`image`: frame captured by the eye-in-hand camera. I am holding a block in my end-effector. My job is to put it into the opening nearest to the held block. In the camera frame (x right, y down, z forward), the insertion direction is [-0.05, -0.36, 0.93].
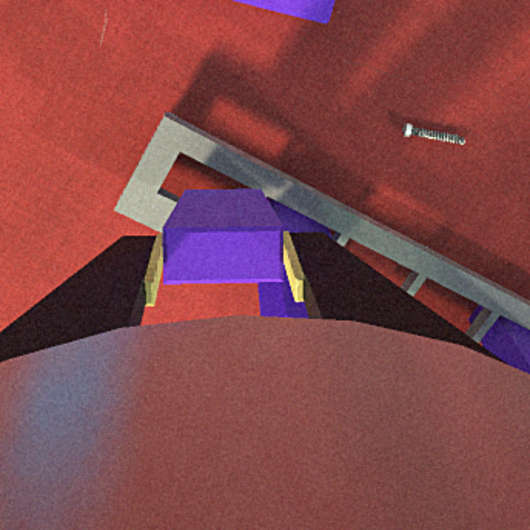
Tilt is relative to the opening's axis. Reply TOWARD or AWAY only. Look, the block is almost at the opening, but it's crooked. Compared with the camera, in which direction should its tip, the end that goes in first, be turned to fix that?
TOWARD
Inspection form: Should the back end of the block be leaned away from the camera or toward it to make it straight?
The back end should be leaned 17° away from the camera.
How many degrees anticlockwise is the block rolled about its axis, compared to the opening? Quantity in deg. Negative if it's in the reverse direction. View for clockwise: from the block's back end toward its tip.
+29
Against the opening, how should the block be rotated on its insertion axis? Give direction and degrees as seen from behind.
Clockwise 29°
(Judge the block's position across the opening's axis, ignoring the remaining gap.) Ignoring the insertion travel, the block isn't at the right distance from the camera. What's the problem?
It's too far from the camera.
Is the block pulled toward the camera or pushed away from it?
pushed
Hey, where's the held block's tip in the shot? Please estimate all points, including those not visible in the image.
(223, 206)
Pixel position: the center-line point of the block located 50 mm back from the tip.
(223, 228)
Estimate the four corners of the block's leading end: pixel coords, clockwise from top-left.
(188, 192), (258, 191), (258, 221), (188, 222)
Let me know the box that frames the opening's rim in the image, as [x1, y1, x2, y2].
[156, 151, 258, 231]
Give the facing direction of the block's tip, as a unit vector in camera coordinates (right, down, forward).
[-0.06, -0.08, 0.99]
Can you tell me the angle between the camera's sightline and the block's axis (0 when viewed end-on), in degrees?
6 degrees
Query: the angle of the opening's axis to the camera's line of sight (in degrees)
22 degrees
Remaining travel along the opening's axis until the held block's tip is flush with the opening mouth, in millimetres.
6.8 mm
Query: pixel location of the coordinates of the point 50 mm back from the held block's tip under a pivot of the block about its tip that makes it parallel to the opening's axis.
(223, 282)
